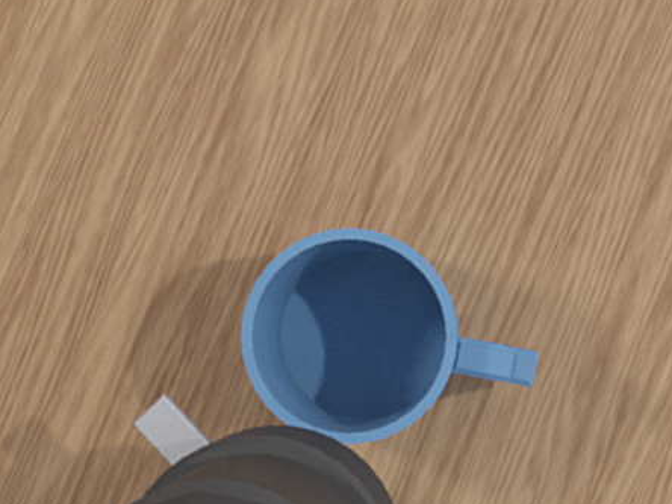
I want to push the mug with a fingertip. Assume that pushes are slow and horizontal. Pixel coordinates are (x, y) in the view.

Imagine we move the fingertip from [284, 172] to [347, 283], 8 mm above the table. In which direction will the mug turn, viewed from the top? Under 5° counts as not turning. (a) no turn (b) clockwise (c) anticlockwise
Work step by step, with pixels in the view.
In the view, it goes mostly down.
The center of mass is at [376, 338]. Projected to the push's height, it's at [380, 337].
The push's line passes through the center of mass.
Pushing down, through the center of mass, slides it with almost no turn.
Answer: a
